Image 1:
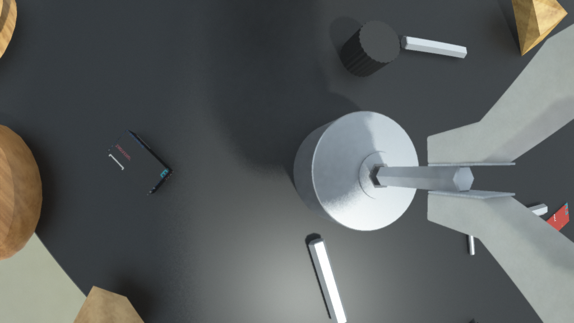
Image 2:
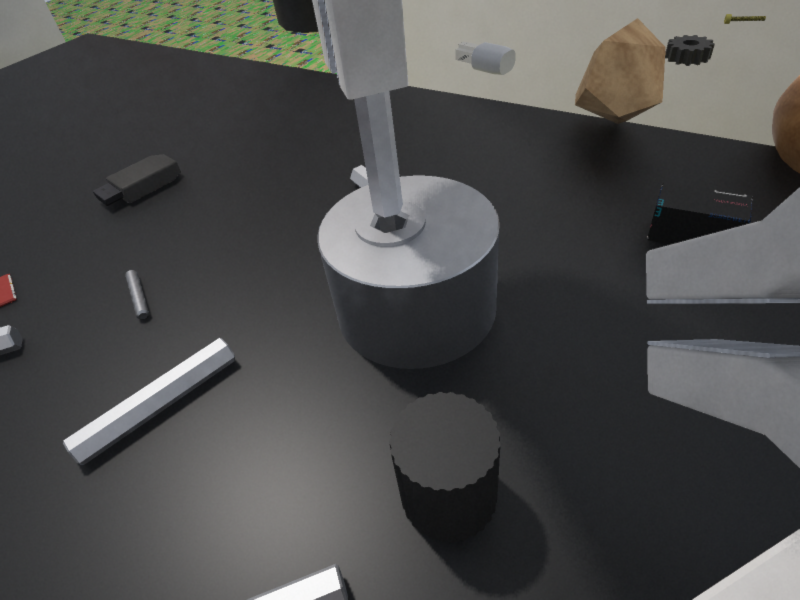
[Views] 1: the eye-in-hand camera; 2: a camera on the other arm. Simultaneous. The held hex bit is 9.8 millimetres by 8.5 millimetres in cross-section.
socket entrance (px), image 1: (380, 175)
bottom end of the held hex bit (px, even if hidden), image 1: (384, 175)
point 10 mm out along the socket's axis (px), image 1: (391, 175)
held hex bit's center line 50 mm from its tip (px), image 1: (455, 178)
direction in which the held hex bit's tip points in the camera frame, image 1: [-0.21, 0.01, 0.98]
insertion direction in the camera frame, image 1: [-0.21, 0.03, 0.98]
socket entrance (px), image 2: (389, 220)
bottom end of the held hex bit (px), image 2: (388, 209)
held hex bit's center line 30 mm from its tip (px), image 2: (375, 119)
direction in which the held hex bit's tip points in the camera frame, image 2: [0.11, 0.72, 0.69]
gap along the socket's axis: 4.0 mm
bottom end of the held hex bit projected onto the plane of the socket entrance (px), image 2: (389, 220)
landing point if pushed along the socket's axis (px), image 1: (380, 175)
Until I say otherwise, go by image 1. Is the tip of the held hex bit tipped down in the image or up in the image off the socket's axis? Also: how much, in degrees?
up, 1°
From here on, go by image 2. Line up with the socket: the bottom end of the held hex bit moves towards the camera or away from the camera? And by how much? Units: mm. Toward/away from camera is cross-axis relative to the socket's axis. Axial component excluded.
towards, 0.1 mm
